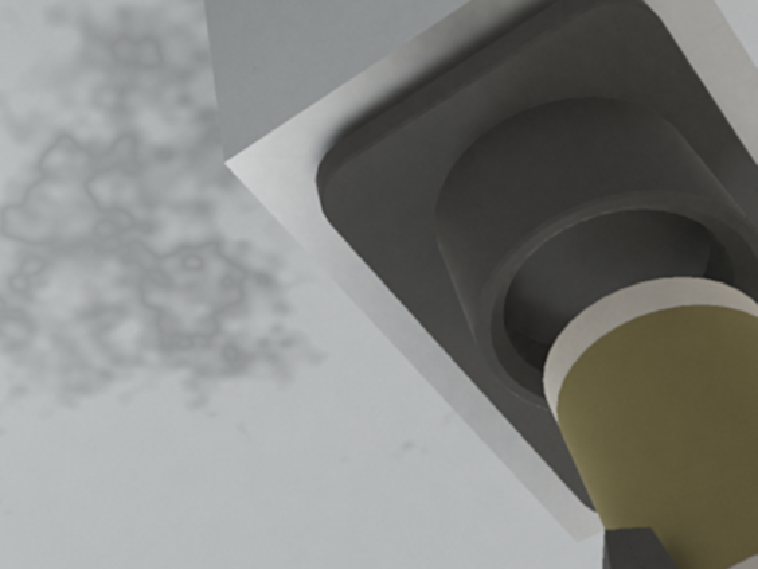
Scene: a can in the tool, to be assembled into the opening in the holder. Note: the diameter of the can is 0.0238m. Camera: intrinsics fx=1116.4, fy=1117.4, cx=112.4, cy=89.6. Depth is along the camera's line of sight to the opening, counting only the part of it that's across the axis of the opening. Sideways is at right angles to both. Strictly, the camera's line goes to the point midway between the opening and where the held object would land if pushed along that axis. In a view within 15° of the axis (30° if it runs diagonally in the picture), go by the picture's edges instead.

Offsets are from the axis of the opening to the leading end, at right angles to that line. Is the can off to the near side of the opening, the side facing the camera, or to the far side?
far
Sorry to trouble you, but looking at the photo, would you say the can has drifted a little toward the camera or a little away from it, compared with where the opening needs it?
away
